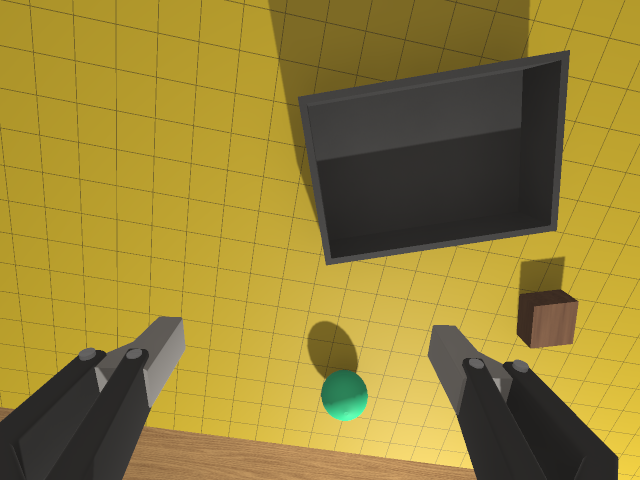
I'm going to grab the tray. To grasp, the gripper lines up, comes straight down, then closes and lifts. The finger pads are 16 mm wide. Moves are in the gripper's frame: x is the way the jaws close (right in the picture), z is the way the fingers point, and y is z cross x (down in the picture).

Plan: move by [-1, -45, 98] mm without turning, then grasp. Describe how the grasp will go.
It's held firmly, and lifts cleanly.
